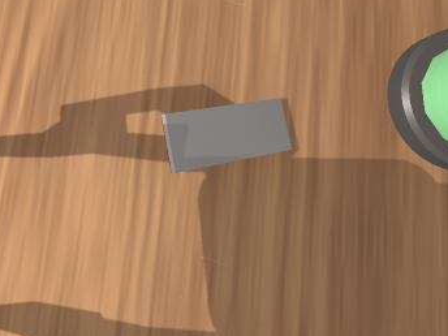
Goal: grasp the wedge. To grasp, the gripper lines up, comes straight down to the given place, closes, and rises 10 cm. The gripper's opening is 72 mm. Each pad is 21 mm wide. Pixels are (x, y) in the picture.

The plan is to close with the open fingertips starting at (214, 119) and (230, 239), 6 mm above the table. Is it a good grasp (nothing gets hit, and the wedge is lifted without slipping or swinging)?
No
